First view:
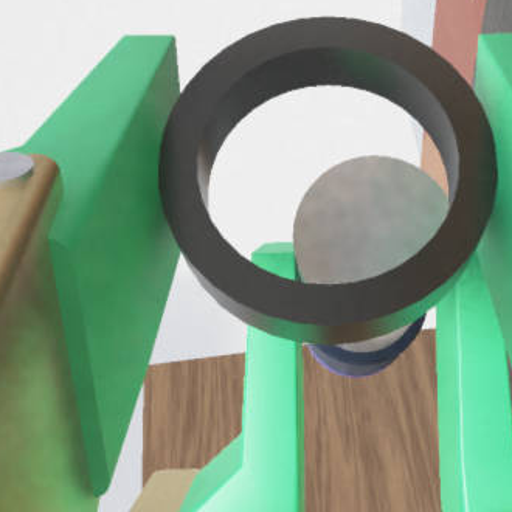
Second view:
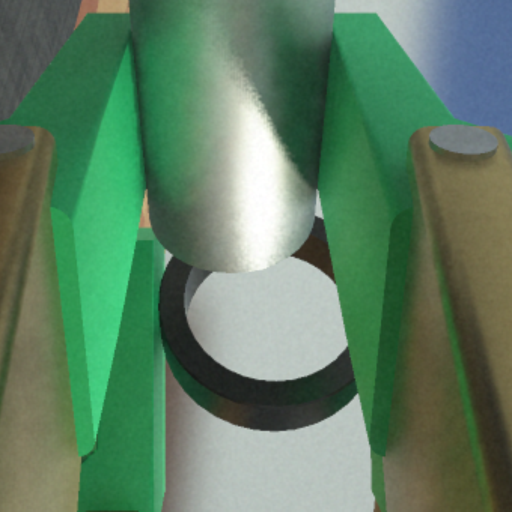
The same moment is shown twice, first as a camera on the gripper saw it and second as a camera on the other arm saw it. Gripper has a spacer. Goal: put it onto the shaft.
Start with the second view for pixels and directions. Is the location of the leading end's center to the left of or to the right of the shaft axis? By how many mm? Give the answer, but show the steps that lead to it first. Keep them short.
Leading end at [272, 297], shaft at [231, 208]
Gap along the axis ≈ 19.5 mm
Pushed straight on, it lands at [276, 203]
Its miss has a component of 44.9 px to the right
Scale that way ≈ 7.74 px/mm
Offset = 44.9 / 7.74 = 5.8 mm
Answer: right, 5.8 mm
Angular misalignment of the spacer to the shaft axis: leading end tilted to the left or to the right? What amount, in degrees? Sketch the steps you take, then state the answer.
Leading end at [272, 297]
10 mm back along its center line: [269, 330]
If it were straight, that would be at [270, 338]
The difference has a component of 0.9 px to the left
At about 6.51 px/mm, that's 0.9 / 6.51 = 0.1 mm
Its tail end leans asin(0.1 / 10) = 1° that way, so its leading end points to the right
Answer: right, 1 degree
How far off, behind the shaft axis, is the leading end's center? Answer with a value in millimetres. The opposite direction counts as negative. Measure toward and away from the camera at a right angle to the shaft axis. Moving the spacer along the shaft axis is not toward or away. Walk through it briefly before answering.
Leading end at [272, 297], shaft at [231, 208]
Gap along the axis ≈ 19.5 mm
Pushed straight on, it lands at [276, 203]
Its miss has a component of 6.5 px away from the viewer
Scale that way ≈ 5.54 px/mm
Offset = 6.5 / 5.54 = 1.2 mm
Answer: 1.2
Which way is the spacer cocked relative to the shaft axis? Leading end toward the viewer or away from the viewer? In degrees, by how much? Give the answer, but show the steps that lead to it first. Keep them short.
Leading end at [272, 297]
10 mm back along its center line: [269, 330]
If it were straight, that would be at [270, 338]
The difference has a component of 7.8 px away from the viewer
At about 5.43 px/mm, that's 7.8 / 5.43 = 1.4 mm
Its tail end leans asin(1.4 / 10) = 8° that way, so its leading end points toward the viewer
Answer: toward, 8 degrees
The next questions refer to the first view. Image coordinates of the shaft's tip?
[375, 234]
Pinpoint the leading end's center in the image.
[328, 189]
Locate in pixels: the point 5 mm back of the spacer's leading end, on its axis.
[328, 170]
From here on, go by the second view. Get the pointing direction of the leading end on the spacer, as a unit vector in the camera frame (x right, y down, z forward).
[0.01, -0.66, -0.75]
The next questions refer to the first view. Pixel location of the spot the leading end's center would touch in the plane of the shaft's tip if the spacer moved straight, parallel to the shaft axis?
[330, 228]
